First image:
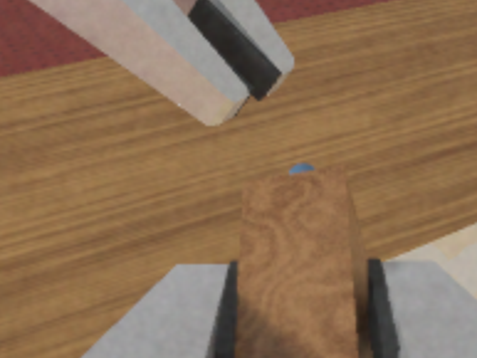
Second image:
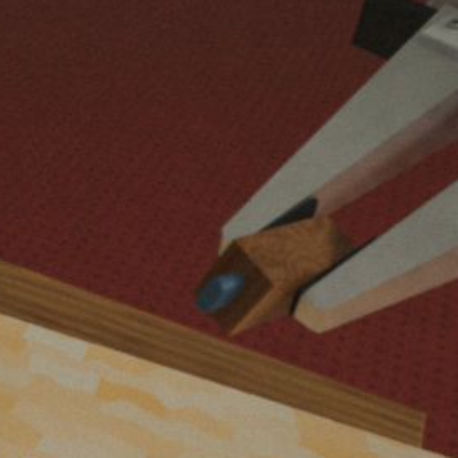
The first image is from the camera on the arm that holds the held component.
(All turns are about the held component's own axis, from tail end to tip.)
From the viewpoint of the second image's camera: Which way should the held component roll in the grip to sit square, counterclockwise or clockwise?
Counterclockwise
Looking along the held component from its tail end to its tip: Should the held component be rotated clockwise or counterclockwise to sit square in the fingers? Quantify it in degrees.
11.6° clockwise
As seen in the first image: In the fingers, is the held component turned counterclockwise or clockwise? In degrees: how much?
11.6° counterclockwise
